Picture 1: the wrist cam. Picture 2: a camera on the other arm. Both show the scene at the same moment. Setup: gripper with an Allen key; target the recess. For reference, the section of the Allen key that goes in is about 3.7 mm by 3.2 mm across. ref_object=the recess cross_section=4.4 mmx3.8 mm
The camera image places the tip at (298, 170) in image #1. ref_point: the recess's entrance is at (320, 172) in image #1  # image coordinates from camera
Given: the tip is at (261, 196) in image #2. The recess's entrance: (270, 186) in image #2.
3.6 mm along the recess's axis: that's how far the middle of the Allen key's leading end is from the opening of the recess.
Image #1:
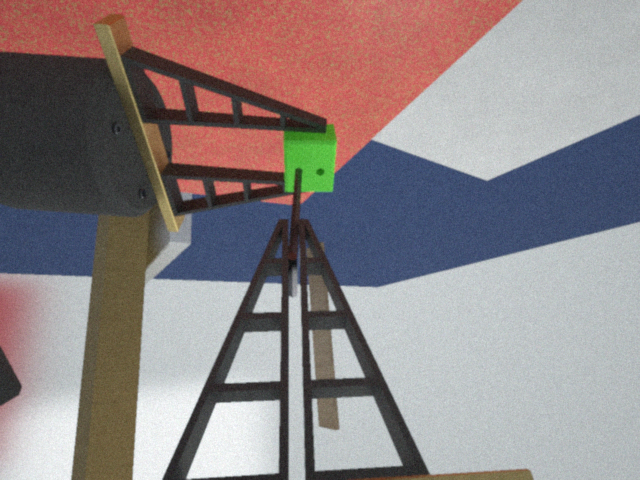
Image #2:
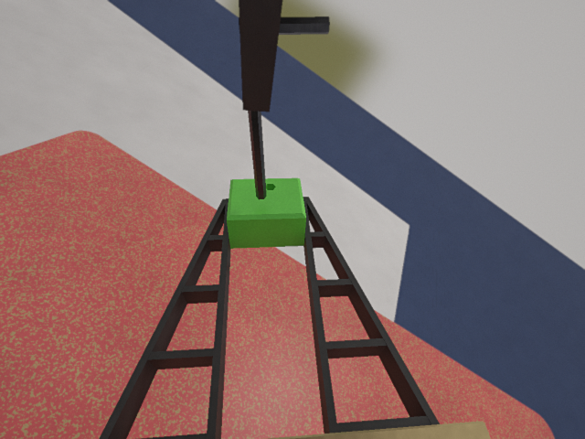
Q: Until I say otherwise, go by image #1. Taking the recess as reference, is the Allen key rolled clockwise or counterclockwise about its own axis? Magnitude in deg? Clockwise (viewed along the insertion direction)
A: Hard to tell from this view: probably between 9° clockwise and 20° counterclockwise. A closer look or another angle would help.

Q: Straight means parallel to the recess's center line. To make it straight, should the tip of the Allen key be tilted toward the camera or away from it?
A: The tip should be tilted 2° toward the camera.

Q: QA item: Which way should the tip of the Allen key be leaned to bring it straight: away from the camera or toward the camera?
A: The tip should be leaned 2° toward the camera.

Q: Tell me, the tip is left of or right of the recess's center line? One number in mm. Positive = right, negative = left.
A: -10

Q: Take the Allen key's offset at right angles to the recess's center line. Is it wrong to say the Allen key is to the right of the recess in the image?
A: Yes
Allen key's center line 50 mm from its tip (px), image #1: (293, 251)
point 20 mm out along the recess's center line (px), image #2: (269, 140)
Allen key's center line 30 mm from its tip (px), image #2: (255, 120)
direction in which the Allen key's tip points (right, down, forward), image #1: [0.00, -0.70, 0.72]
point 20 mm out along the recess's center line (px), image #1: (323, 199)
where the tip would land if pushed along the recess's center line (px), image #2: (261, 204)
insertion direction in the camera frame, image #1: [-0.06, -0.72, 0.69]
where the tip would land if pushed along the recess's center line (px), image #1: (298, 166)

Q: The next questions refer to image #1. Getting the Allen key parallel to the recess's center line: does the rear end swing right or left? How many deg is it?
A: right, 3°

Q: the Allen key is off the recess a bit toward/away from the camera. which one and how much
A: toward, 4 mm

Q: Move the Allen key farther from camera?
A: Yes

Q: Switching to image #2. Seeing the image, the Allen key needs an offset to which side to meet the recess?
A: The right
